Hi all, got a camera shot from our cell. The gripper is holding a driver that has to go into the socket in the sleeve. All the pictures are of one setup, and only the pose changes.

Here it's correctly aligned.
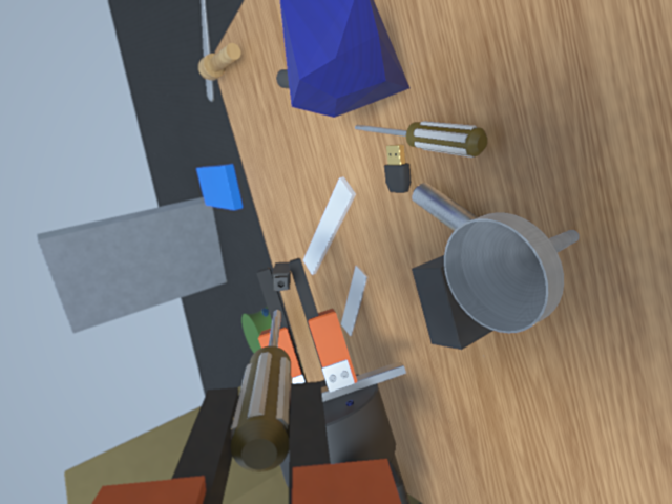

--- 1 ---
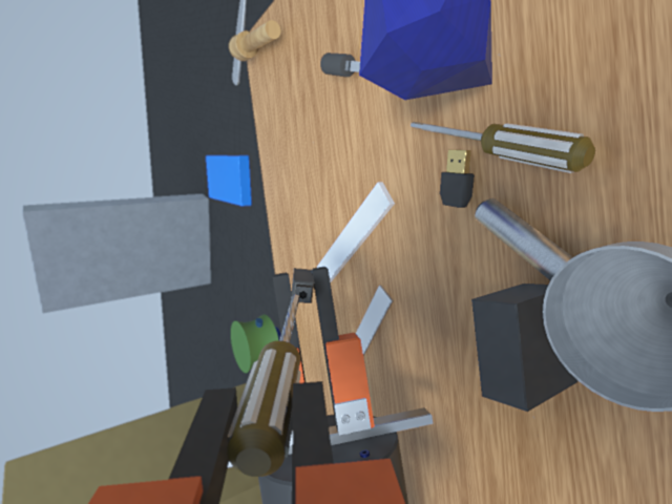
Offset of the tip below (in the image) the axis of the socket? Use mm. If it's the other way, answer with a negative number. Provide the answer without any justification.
-0.1
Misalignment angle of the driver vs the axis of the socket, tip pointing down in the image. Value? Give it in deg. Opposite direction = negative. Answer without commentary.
-7.1
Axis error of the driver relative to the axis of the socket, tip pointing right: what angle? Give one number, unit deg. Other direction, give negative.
+6.0
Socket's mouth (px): (303, 295)
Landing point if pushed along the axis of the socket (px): (295, 295)

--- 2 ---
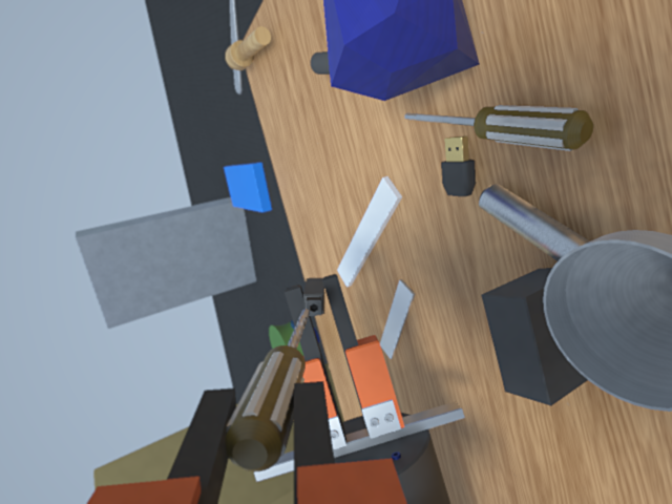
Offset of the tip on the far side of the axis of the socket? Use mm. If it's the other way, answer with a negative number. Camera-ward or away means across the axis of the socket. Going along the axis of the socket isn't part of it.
+0.4
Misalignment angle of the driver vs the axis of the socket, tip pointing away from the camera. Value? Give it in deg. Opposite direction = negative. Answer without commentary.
-0.7
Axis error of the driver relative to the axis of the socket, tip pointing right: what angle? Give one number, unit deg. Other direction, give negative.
+4.7
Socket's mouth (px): (313, 308)
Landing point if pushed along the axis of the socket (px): (306, 308)

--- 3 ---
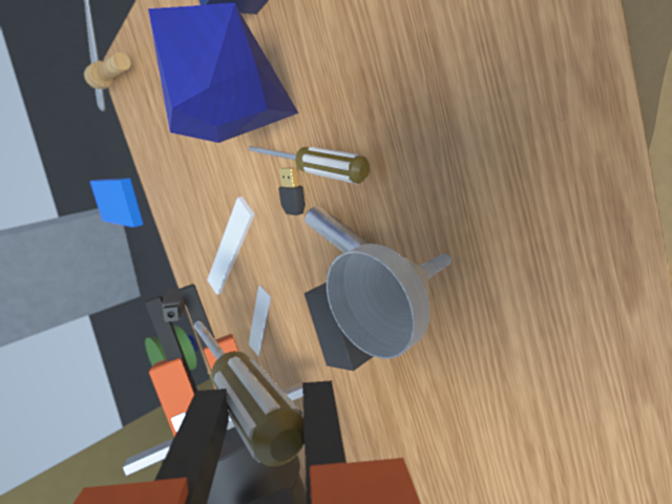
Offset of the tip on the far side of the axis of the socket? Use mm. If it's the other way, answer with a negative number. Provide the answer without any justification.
-15.5
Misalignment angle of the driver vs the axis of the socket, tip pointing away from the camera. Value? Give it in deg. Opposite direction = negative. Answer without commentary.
+4.5
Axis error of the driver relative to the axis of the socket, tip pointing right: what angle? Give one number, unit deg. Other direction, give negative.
-12.9
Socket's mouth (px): (171, 314)
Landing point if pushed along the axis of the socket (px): (201, 293)

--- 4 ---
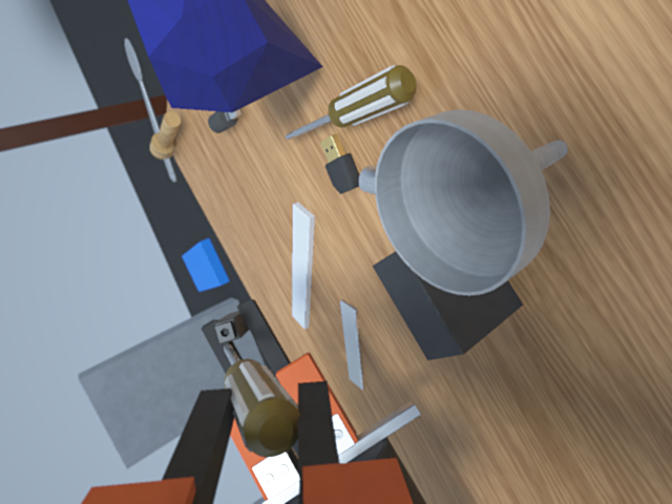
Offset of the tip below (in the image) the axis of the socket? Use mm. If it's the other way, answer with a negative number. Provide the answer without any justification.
+6.8
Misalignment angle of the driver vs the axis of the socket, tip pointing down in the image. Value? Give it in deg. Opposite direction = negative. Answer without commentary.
+0.2
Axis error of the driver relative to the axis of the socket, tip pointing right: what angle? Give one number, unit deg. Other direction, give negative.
-18.7
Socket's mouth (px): (224, 332)
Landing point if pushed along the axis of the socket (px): (228, 347)

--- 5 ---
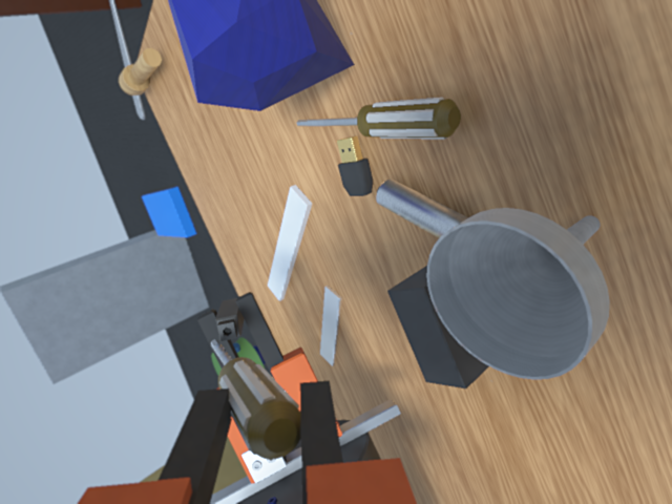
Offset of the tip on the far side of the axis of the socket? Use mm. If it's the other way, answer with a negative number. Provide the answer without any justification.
+5.5
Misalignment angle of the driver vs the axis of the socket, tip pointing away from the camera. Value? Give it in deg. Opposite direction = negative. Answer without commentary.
+11.7
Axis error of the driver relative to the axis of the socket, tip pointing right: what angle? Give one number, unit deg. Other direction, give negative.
-12.4
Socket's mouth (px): (227, 331)
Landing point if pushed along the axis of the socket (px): (215, 340)

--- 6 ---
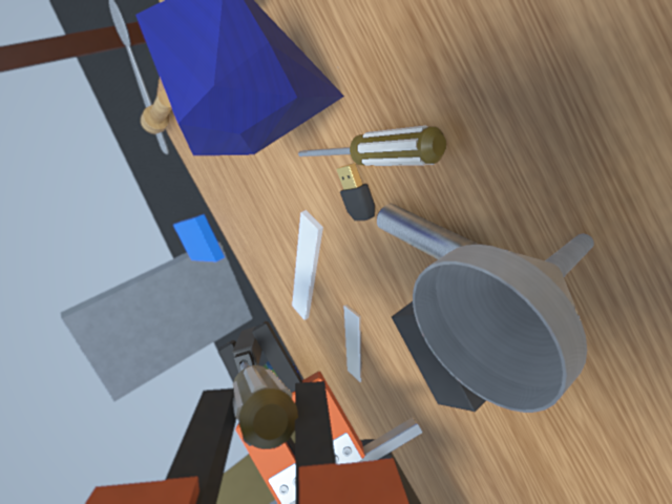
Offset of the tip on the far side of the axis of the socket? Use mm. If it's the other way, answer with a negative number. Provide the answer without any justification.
-2.8
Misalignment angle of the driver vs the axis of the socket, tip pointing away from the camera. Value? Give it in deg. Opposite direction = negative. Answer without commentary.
+18.0
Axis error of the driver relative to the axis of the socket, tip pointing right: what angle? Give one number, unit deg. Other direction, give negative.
-5.6
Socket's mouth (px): (243, 363)
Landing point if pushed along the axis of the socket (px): (246, 358)

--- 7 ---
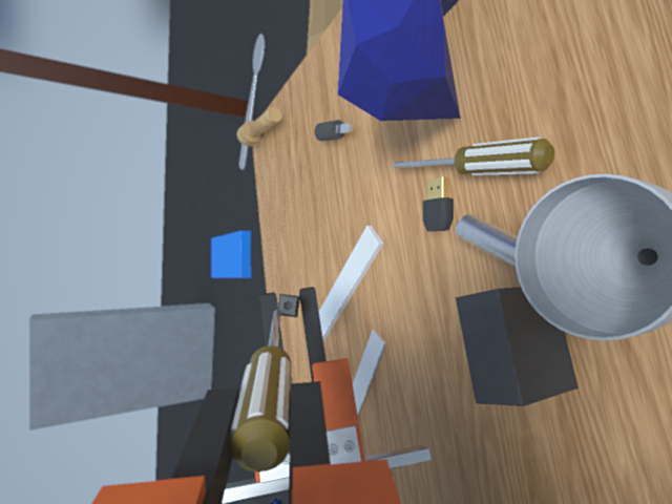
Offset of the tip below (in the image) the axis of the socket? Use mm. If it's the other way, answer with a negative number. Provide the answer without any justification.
+3.5
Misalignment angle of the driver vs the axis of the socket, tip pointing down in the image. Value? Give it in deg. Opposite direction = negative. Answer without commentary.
-17.4
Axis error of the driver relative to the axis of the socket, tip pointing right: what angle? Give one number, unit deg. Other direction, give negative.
-1.0
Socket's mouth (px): (288, 305)
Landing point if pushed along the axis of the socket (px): (277, 312)
